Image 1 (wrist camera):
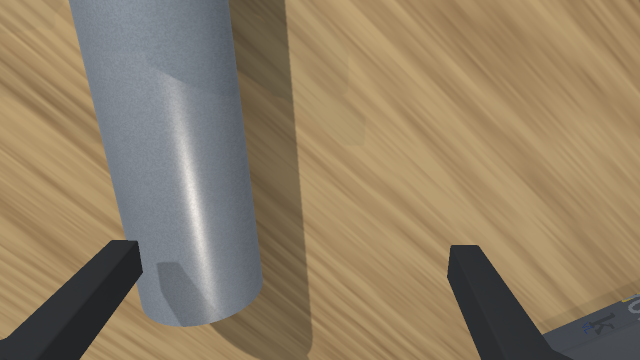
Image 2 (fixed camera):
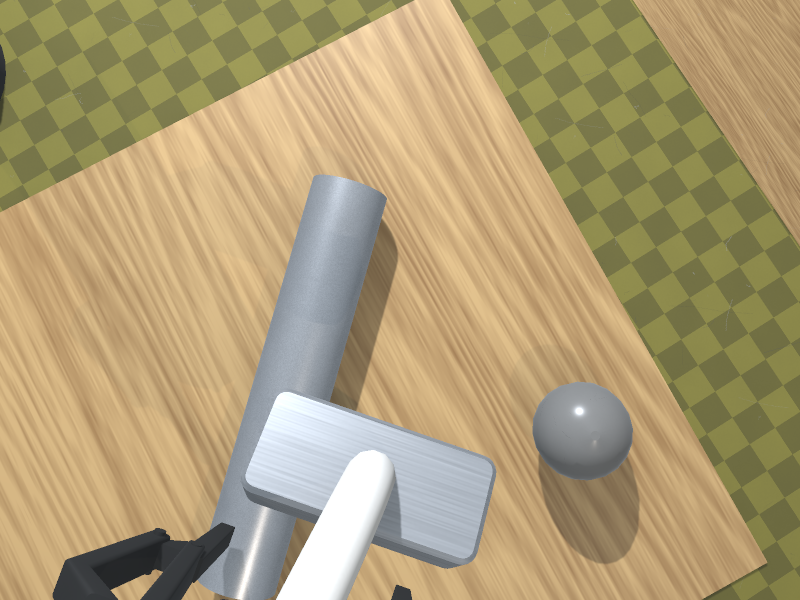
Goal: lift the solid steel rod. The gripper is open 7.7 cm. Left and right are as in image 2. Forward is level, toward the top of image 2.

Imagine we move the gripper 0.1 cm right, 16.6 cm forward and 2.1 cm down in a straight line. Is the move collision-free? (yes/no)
yes
